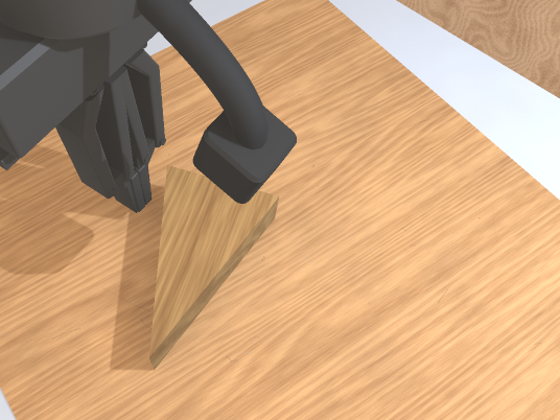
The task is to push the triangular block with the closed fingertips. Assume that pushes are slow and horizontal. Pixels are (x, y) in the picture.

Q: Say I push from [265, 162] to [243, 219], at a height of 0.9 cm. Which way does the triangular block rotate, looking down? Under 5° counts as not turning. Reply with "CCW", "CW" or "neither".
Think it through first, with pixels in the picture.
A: In the picture, it goes mostly down.
The center of mass is at [200, 244].
The push's line passes right of the center of mass.
Pushing down, right of the center of mass, turns it clockwise.
Answer: CW
